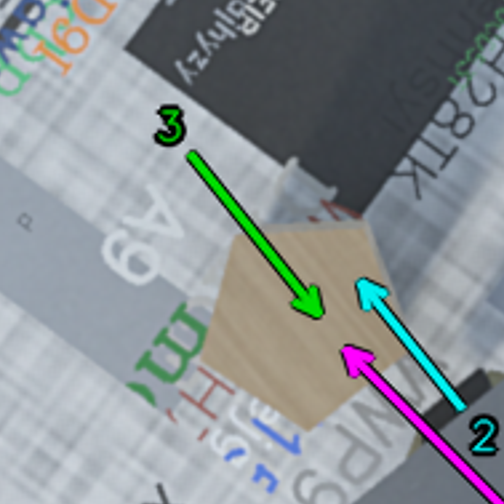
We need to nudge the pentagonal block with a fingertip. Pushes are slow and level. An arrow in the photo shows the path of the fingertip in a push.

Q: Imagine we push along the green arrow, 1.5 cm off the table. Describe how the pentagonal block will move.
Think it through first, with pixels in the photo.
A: The push goes from [191, 155] to [317, 313].
In the photo, it goes mostly down.
The center of mass is at [311, 306].
The push's line passes through the center of mass.
Pushing down, through the center of mass, slides it with almost no turn.
Answer: It slides along with almost no turn.
